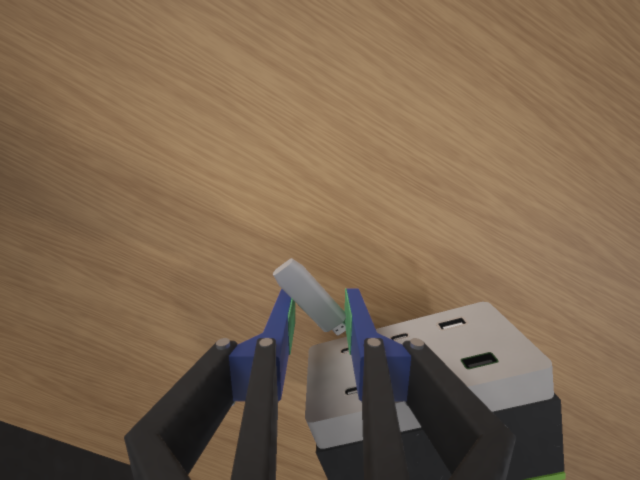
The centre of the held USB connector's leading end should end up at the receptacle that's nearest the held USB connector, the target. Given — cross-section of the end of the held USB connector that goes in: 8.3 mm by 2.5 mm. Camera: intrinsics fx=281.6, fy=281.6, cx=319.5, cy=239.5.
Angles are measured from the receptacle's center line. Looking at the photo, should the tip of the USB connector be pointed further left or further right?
It should be pointed further left.

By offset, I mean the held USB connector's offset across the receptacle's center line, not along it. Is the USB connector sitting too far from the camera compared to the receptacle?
Yes
